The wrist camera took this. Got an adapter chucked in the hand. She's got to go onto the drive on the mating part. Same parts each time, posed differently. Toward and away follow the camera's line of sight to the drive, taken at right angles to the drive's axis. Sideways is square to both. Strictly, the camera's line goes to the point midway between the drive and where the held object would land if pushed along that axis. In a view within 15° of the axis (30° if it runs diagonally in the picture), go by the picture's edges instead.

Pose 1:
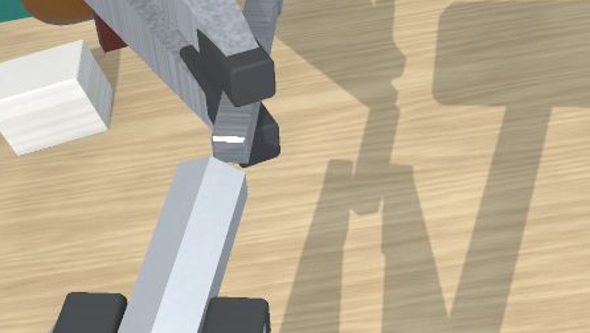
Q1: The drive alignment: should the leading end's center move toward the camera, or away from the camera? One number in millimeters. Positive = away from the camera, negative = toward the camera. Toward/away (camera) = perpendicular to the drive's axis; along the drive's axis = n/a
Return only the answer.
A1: 6
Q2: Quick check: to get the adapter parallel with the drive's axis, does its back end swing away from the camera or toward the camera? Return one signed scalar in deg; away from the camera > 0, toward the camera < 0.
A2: -12
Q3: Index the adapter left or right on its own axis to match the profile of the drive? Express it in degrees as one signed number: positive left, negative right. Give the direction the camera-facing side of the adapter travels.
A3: -27
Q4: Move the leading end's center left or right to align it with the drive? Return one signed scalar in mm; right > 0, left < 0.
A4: 2
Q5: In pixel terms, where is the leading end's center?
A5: (214, 177)
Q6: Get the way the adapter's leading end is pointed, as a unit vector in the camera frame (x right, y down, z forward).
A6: [0.11, -0.78, 0.62]
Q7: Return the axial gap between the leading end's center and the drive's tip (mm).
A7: 13

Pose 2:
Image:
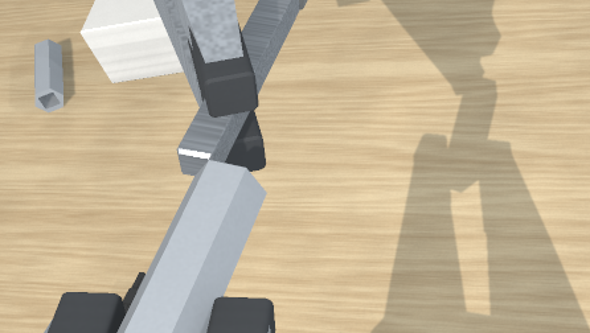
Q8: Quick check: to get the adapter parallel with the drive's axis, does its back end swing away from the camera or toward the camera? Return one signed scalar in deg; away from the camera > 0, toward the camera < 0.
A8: -3
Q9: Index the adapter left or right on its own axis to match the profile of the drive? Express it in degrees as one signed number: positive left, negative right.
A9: 3
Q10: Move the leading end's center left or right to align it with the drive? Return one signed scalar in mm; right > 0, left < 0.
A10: -7
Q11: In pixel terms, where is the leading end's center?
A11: (231, 183)
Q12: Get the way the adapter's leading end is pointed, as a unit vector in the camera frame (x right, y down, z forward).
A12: [0.20, -0.73, 0.65]
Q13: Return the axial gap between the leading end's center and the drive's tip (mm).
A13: 2
